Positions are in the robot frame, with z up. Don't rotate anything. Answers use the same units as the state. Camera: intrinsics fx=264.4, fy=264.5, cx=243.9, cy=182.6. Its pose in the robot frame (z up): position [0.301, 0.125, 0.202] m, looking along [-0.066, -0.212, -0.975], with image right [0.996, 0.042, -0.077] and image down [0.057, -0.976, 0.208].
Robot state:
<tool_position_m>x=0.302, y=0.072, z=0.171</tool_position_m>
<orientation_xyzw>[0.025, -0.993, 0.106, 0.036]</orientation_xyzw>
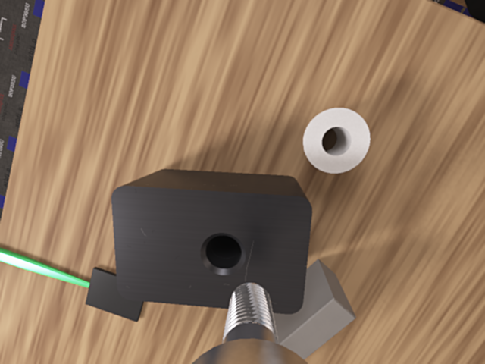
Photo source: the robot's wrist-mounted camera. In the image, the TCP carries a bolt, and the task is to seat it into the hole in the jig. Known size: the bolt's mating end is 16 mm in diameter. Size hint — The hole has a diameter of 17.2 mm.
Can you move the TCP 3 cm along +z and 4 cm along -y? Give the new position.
x=0.302, y=0.032, z=0.201
